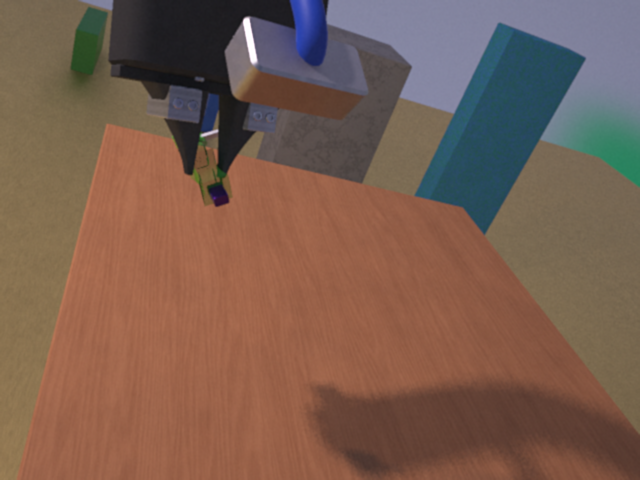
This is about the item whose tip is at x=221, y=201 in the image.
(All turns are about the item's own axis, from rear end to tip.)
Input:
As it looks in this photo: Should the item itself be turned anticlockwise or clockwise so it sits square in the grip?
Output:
Clockwise

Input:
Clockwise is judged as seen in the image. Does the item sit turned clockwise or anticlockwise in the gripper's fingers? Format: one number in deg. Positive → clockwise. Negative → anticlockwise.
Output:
-27

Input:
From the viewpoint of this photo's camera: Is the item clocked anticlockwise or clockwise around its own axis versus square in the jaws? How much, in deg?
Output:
27° anticlockwise

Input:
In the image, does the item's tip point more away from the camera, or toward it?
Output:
Toward
